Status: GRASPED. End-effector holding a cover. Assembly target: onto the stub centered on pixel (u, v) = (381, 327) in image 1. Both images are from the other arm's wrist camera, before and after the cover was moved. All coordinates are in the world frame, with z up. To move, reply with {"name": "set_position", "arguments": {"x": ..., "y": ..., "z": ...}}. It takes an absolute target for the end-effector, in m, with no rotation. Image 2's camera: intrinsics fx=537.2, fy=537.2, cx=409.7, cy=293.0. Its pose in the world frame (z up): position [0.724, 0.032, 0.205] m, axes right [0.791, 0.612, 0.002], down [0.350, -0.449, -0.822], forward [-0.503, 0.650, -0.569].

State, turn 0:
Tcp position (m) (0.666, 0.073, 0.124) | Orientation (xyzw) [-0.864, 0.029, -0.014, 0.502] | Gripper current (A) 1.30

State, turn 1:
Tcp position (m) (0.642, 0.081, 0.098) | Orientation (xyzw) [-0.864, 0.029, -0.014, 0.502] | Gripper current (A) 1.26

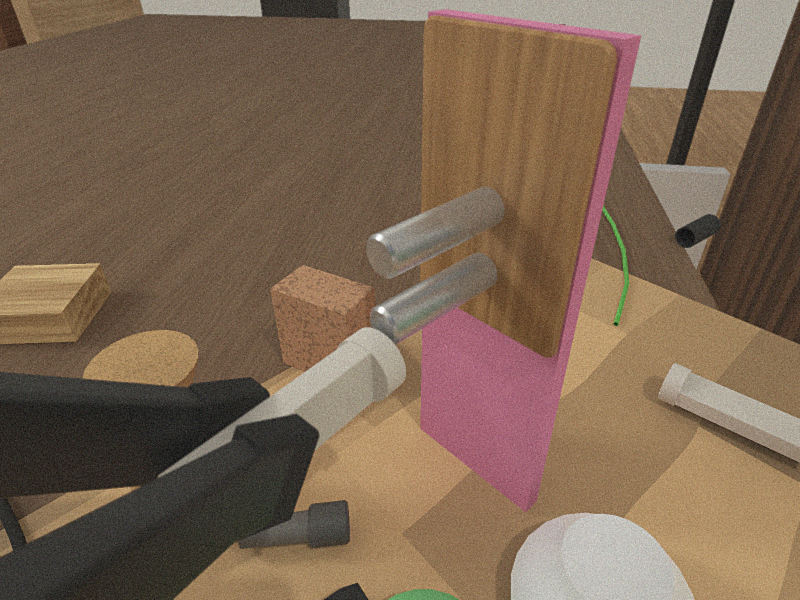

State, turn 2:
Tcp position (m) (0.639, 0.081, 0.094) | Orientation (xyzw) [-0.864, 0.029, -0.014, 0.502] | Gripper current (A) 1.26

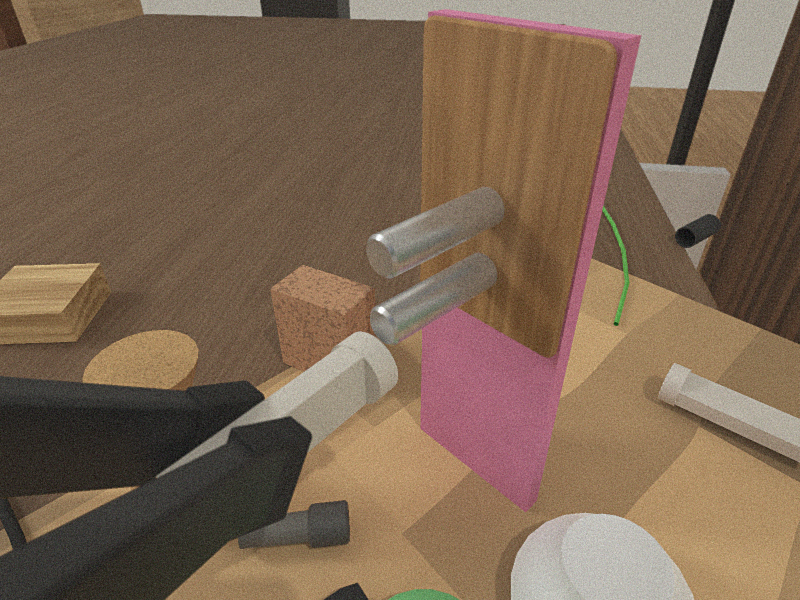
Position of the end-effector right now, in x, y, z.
(0.639, 0.081, 0.094)

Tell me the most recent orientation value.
[-0.864, 0.029, -0.014, 0.502]

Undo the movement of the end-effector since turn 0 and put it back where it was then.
{"name": "set_position", "arguments": {"x": 0.666, "y": 0.073, "z": 0.124}}
